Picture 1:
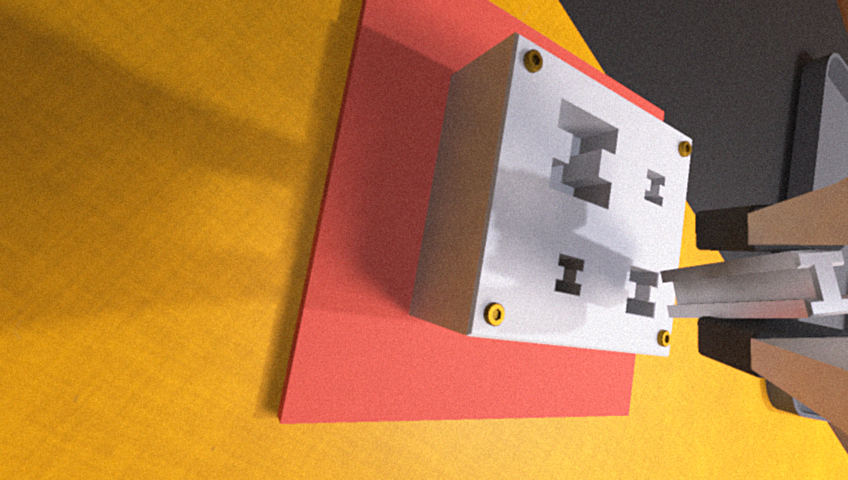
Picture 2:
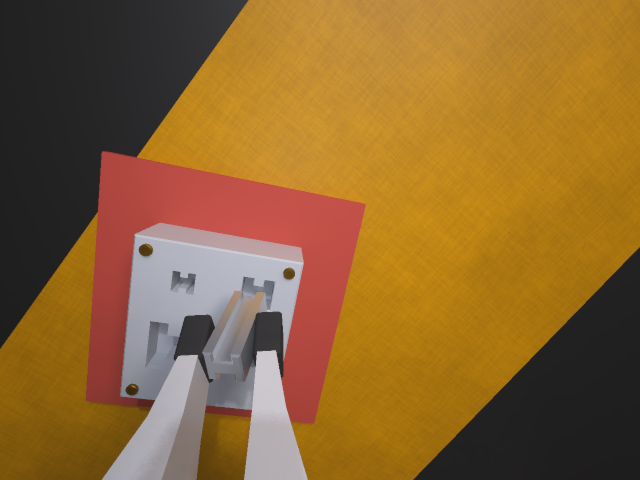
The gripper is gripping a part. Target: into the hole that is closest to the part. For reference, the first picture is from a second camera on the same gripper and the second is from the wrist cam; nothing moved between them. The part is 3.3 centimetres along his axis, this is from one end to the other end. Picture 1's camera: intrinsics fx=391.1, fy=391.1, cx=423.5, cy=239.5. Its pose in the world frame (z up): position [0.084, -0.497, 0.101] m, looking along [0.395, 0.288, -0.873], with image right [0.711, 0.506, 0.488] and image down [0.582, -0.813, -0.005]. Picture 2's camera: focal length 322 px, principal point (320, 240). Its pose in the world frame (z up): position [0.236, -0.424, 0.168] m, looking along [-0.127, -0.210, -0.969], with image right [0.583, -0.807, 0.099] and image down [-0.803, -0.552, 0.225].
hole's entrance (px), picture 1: (642, 292)
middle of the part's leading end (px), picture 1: (681, 292)
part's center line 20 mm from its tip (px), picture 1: (758, 286)
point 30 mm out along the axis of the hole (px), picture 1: (773, 307)
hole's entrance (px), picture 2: (256, 294)
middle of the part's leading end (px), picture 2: (252, 302)
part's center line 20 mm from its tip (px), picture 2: (236, 339)
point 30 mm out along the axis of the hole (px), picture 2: (248, 327)
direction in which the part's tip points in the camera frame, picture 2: [0.10, -0.48, 0.87]
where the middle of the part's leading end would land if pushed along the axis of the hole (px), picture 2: (254, 293)
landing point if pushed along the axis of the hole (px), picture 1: (644, 288)
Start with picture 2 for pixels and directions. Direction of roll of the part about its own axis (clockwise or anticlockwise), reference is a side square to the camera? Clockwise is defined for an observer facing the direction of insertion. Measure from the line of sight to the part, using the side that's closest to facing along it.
anticlockwise
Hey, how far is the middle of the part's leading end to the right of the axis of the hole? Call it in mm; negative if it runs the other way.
-1.1
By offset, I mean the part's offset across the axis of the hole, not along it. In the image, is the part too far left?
Yes
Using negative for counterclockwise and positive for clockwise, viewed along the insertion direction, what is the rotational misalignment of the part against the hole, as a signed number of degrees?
-12°
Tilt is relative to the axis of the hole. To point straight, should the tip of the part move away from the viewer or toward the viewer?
away
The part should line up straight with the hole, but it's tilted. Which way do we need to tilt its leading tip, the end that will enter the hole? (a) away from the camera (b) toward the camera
a
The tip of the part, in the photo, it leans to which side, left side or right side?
right
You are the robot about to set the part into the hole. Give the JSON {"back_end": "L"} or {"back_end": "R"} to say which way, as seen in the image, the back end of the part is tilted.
{"back_end": "L"}
